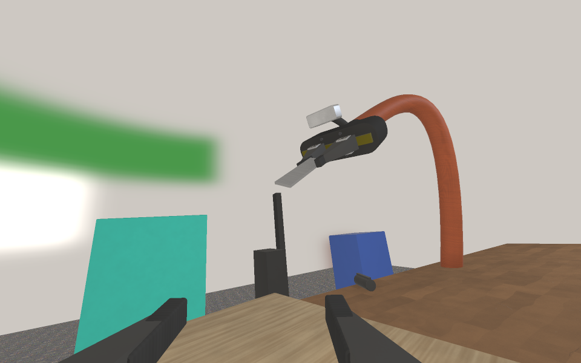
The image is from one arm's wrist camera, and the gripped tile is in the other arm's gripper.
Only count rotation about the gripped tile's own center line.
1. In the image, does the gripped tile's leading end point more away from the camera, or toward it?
Toward
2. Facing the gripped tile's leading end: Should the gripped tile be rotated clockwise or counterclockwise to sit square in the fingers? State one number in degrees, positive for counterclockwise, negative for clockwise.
18
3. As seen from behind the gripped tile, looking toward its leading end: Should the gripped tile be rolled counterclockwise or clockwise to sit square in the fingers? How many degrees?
18° clockwise
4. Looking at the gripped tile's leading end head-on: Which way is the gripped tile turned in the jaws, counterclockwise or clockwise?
Clockwise
